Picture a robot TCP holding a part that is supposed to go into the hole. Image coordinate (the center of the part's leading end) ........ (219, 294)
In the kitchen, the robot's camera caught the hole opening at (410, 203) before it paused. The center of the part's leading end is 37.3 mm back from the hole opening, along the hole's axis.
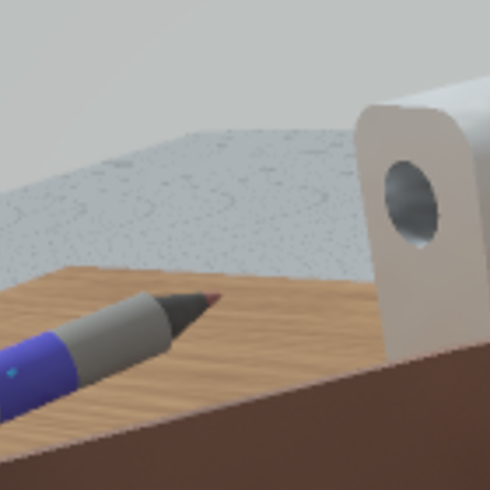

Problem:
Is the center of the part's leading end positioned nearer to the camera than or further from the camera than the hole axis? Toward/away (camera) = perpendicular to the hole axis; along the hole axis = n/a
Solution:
Further
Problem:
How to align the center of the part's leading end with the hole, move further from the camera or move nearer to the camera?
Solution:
Nearer
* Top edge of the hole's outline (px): (397, 161)
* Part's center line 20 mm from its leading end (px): (106, 342)
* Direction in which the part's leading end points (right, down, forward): [0.73, -0.39, 0.57]
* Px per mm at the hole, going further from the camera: 3.5
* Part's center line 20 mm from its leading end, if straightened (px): (101, 331)
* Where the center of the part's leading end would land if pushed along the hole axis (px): (413, 234)
